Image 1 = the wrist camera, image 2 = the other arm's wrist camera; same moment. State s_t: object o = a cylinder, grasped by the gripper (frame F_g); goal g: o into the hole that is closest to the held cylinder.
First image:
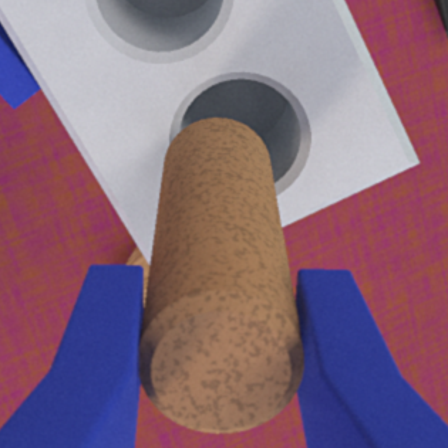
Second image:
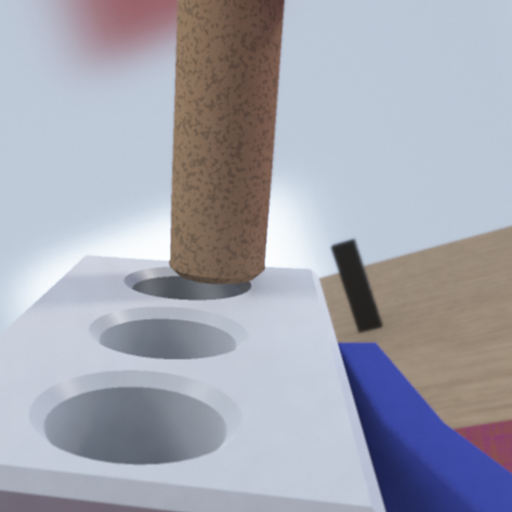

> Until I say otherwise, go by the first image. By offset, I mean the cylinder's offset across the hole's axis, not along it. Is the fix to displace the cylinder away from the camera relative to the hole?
No

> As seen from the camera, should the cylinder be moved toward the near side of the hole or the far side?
near

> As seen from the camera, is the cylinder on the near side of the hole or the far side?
far

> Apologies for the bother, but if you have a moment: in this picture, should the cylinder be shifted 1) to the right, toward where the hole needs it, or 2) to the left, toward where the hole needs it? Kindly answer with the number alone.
1

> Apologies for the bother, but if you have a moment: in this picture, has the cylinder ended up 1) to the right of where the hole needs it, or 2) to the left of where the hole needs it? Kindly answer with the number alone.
2

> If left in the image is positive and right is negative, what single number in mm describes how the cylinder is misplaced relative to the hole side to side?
+5.2 mm
